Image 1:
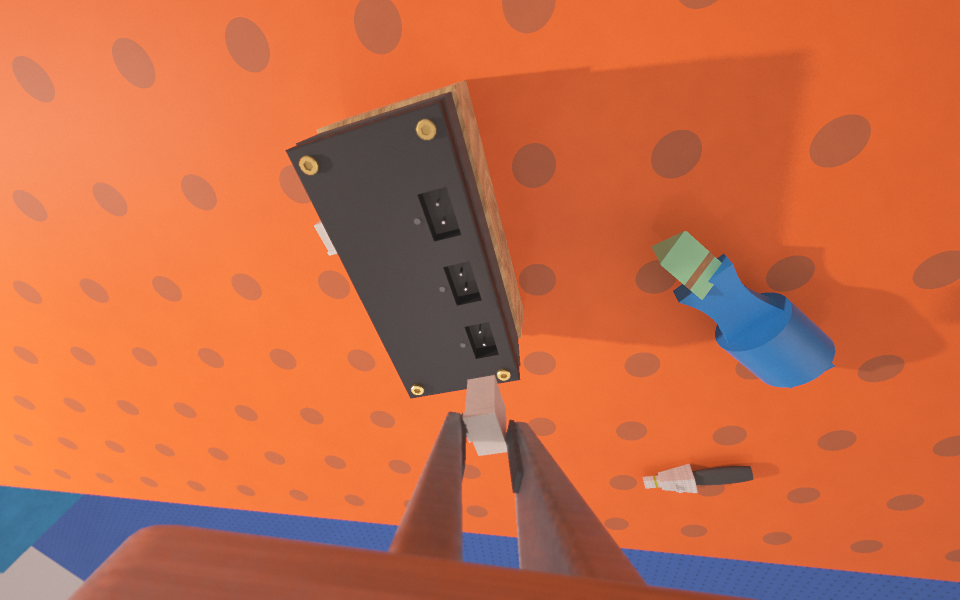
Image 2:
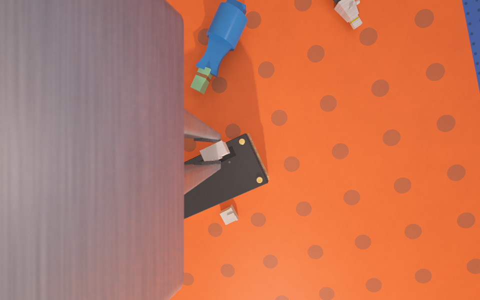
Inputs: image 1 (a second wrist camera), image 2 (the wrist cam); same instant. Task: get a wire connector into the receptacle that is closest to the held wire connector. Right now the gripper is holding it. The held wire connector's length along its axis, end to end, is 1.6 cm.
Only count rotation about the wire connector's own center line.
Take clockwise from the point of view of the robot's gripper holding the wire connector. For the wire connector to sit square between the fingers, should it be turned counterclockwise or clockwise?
clockwise
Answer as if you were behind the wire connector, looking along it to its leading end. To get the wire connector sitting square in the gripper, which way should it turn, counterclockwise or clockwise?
clockwise
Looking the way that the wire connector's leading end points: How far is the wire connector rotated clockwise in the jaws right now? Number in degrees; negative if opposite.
-24.7
